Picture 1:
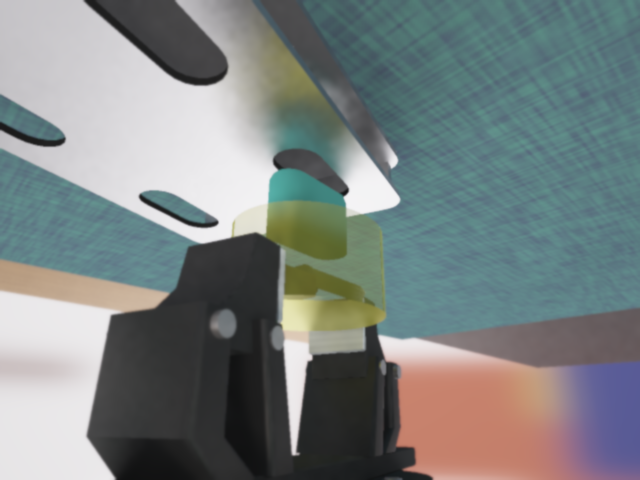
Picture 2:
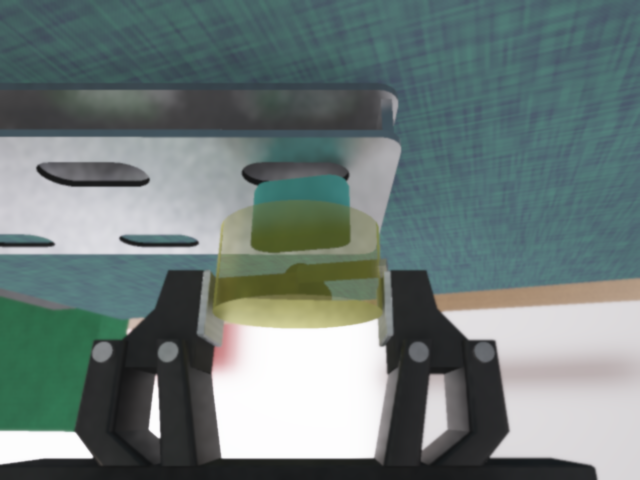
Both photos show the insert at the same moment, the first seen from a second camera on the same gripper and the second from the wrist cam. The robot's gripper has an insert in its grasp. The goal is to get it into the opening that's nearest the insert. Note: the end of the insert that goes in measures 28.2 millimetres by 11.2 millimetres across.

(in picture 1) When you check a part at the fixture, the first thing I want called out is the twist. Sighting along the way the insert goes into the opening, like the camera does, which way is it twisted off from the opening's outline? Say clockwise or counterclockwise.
counterclockwise

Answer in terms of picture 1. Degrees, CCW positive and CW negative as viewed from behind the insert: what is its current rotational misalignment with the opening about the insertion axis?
13°

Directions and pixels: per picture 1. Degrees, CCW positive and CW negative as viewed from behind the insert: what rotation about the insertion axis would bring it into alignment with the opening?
-13°

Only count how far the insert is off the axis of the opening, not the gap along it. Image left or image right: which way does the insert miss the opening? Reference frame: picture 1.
Image left

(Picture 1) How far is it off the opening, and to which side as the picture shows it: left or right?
0.9 mm to the left

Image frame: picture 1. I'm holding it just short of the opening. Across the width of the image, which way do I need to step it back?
To the right.

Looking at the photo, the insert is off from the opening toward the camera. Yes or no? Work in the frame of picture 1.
No

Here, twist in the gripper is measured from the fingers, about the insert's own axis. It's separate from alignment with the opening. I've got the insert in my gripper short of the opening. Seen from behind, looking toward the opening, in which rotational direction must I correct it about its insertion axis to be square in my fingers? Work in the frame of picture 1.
Clockwise

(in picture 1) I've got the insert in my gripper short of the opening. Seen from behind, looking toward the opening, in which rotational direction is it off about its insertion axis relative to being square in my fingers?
Counter-clockwise

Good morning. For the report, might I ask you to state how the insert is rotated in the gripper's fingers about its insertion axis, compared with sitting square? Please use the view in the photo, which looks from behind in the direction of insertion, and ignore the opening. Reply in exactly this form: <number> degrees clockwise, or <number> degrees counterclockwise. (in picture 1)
13 degrees counterclockwise
